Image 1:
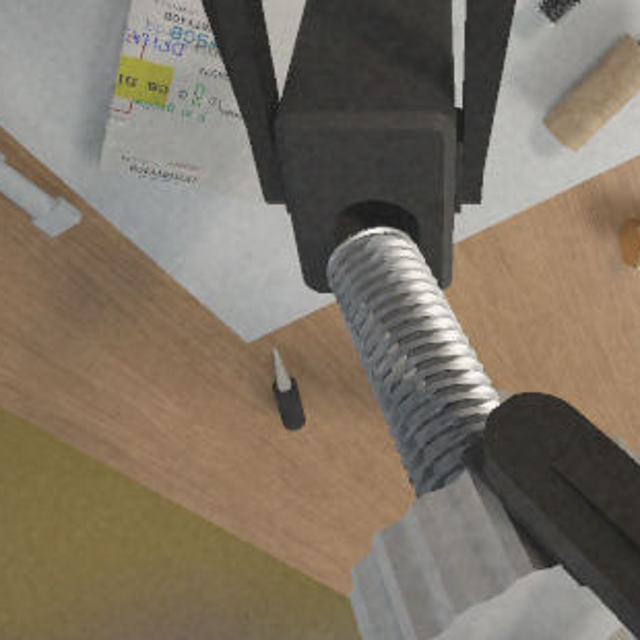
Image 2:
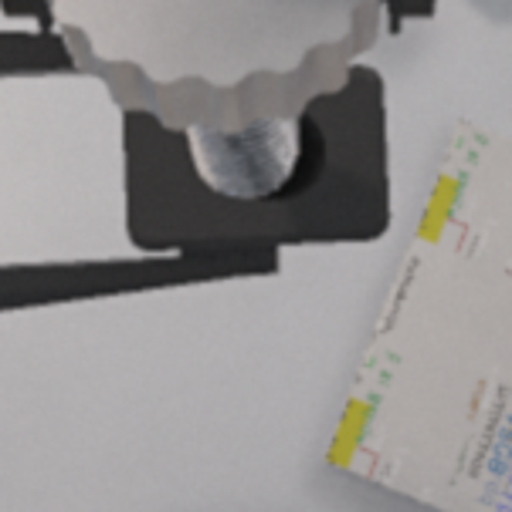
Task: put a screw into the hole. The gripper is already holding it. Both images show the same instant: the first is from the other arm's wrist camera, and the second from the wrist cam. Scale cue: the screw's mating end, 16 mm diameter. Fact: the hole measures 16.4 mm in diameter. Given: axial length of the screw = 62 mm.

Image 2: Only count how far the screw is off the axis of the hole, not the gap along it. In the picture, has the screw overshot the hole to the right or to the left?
It has overshot to the left.

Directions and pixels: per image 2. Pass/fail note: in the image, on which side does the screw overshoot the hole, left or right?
Left

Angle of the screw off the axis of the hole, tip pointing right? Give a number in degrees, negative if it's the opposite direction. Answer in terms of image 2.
3

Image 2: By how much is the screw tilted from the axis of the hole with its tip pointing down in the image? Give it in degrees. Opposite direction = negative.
21

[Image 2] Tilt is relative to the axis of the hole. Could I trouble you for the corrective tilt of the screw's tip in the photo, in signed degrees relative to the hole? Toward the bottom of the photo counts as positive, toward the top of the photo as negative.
-21°
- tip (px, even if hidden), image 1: [371, 260]
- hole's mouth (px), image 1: [376, 234]
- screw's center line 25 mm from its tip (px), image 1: [424, 373]
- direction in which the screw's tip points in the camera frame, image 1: [-0.37, -0.66, 0.66]
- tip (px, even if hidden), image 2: [246, 152]
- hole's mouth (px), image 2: [276, 152]
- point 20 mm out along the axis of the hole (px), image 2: [278, 148]
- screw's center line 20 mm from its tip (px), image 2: [238, 96]
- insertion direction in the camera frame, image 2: [-0.06, 0.03, 1.00]
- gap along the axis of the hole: 11.3 mm
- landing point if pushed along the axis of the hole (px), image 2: [247, 153]
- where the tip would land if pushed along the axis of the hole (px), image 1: [374, 214]
